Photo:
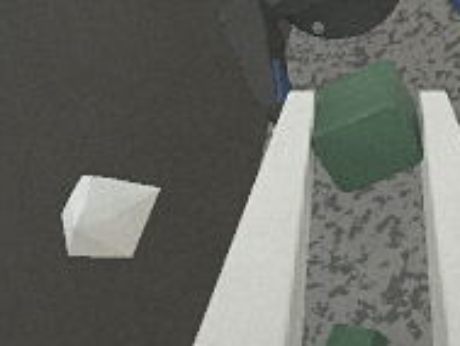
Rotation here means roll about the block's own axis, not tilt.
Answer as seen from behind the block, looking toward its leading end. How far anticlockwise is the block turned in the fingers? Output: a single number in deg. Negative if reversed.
+27

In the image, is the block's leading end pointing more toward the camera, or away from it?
Away

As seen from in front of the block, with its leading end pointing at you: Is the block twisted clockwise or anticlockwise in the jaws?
Clockwise

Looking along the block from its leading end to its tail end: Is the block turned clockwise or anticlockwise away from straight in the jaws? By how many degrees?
Clockwise, 27 degrees
